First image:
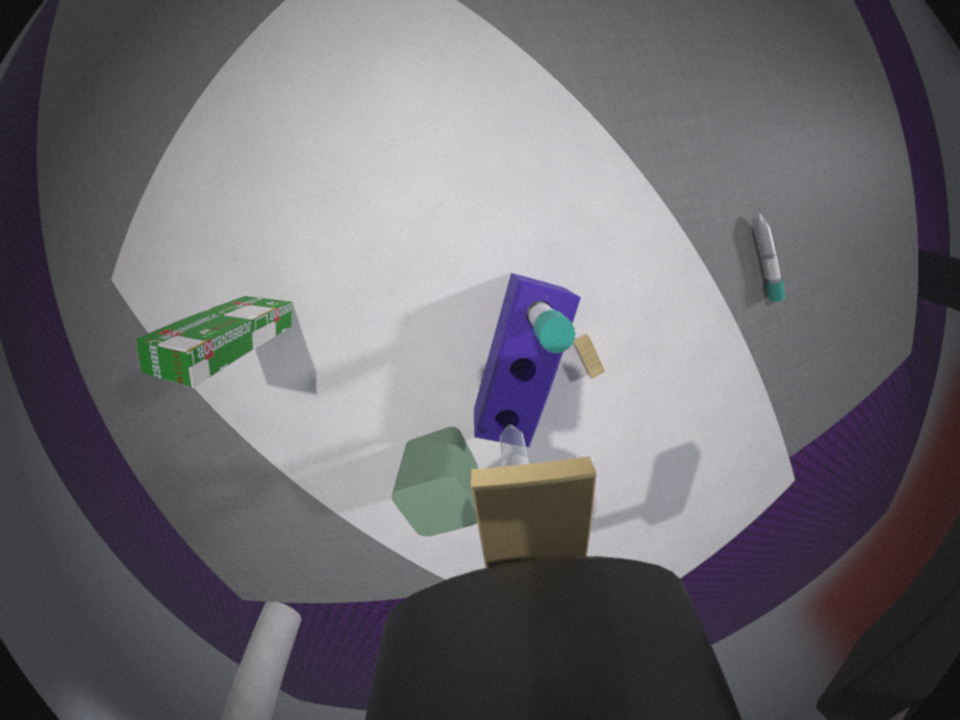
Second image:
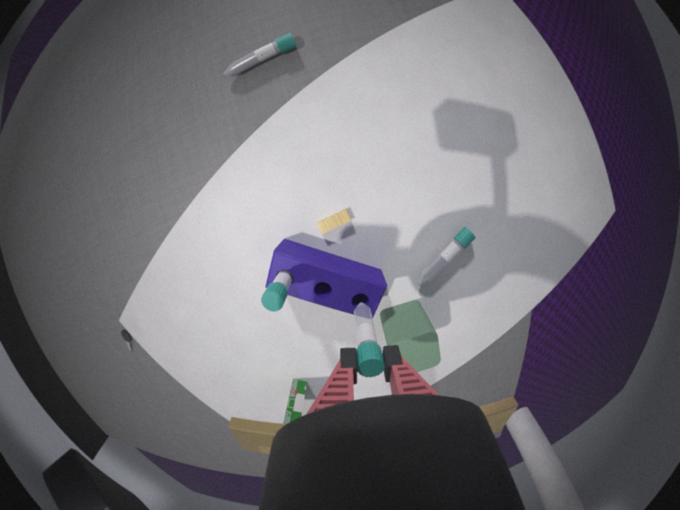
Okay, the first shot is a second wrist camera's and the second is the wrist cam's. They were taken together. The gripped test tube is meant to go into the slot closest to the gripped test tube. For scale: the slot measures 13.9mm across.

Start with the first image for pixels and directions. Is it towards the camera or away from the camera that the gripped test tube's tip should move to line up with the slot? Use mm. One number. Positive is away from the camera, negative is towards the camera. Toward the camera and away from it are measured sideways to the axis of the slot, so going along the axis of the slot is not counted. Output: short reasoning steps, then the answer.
The first image: leading end at (510, 427), slot at (506, 420)
The second image: leading end at (361, 304), slot at (360, 301)
Let g be the gap along the axis, d the offset away from the first image's camera, and s the offset to the right in the first image
s ≈ 1.0 mm
In the first image it looks 3.8 mm out along the axis: 0.51 g + 0.86 d = 3.8
In the second image it looks 0.4 mm across the axis (right is positive): 1.0 d + 0.02 s = 0.4
Solving: g = 6.8 mm, d = 0.4 mm
Answer: -0.4
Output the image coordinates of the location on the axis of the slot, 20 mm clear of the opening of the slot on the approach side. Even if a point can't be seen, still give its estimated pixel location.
(510, 440)
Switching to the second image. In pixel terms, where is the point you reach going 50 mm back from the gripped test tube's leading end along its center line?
(367, 347)
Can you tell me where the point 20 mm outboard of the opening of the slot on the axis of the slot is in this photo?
(362, 314)
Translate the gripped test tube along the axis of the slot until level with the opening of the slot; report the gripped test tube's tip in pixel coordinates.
(360, 300)
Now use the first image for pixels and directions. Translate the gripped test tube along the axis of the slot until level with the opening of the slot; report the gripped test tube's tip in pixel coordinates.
(508, 420)
